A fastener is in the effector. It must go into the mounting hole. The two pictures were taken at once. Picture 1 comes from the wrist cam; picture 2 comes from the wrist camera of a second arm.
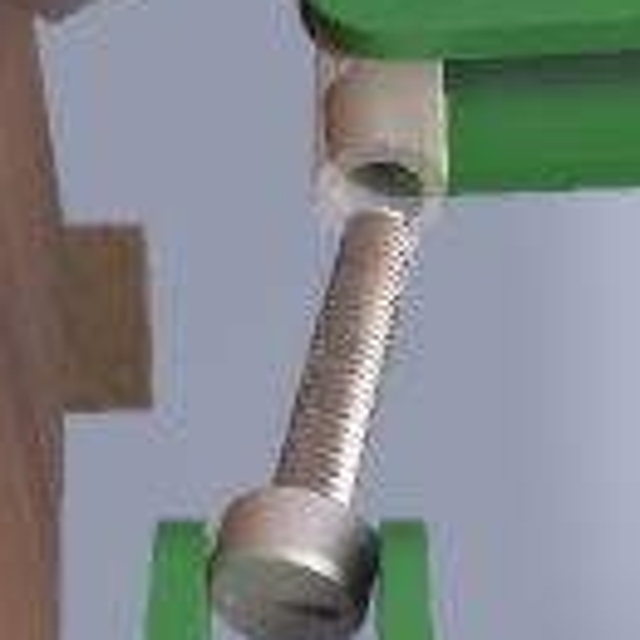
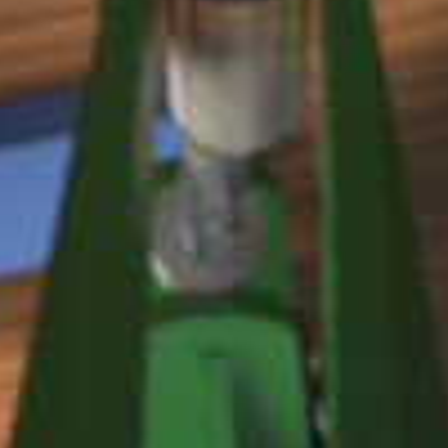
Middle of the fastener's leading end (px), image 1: x=380, y=232
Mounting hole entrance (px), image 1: x=381, y=194
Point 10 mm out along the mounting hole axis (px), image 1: x=382, y=281
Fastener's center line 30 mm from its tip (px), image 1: x=306, y=515
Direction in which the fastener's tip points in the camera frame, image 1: [0.19, -0.73, 0.66]
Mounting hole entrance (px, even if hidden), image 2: x=239, y=92
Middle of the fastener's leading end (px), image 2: x=216, y=130
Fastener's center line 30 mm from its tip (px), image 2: x=208, y=226
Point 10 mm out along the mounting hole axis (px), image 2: x=240, y=150
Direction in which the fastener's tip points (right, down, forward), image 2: [0.05, -0.45, -0.89]
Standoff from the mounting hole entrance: 6.4 mm
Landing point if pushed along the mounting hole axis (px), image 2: x=215, y=92
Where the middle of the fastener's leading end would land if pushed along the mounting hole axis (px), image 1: x=379, y=177
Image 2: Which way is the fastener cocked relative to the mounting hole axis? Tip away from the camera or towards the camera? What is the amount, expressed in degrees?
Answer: Towards, 10.7°
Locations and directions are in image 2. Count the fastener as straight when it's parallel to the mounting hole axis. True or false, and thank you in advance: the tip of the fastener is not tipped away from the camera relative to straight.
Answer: True
